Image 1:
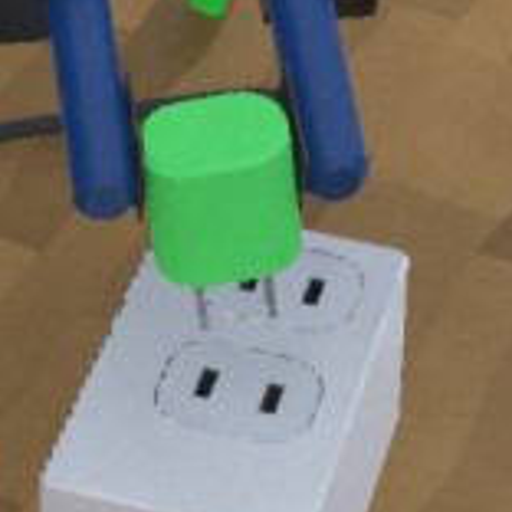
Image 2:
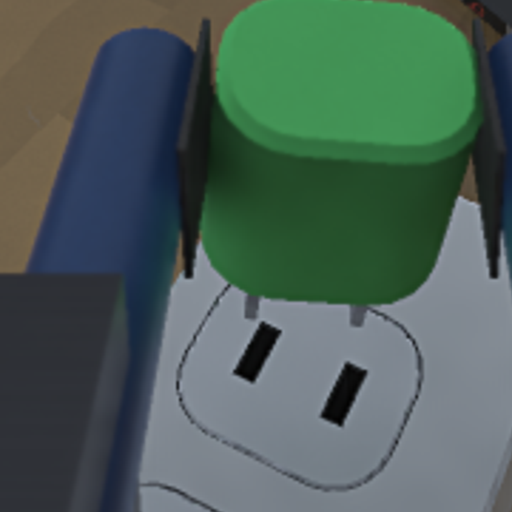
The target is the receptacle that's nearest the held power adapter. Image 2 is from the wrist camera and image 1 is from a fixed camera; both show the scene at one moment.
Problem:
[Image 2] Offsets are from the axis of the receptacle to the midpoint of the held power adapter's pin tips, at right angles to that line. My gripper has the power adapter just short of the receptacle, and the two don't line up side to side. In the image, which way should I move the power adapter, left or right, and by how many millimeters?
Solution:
Left, 0.8 mm

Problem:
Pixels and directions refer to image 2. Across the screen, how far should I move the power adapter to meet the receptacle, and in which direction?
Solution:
0.8 mm to the left

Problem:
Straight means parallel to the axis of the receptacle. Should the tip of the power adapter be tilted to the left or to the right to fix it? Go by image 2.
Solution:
The tip should be tilted to the right.

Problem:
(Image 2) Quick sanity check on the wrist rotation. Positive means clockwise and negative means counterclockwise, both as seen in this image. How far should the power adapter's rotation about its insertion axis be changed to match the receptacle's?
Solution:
26°

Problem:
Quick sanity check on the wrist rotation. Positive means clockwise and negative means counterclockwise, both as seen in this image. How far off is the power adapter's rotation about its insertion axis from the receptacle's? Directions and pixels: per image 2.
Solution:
-26°

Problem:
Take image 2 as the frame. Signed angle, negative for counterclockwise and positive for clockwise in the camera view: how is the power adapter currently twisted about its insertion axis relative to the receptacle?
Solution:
-26°
